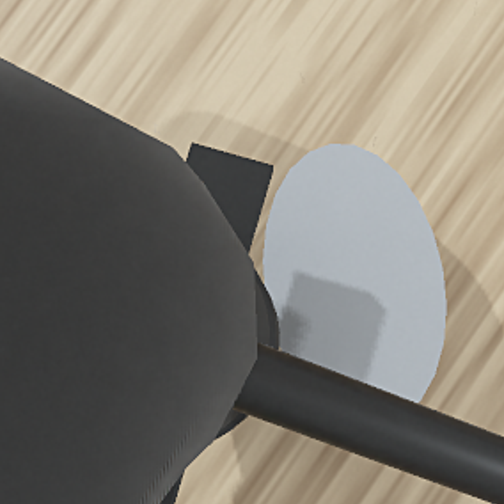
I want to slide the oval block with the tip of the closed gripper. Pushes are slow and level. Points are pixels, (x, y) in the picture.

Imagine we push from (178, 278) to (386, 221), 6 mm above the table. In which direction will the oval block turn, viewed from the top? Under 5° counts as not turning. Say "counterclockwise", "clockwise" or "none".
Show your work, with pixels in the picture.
In the picture, it goes mostly right.
The center of mass is at (352, 288).
The push's line passes above the center of mass.
Pushing right, above the center of mass, turns it clockwise.
Answer: clockwise
